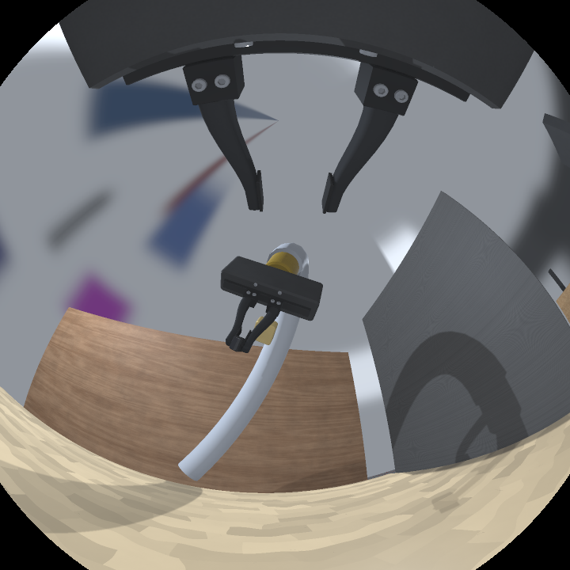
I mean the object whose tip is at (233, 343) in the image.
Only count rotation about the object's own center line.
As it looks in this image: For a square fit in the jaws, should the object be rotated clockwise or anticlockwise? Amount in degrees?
anticlockwise, 3°
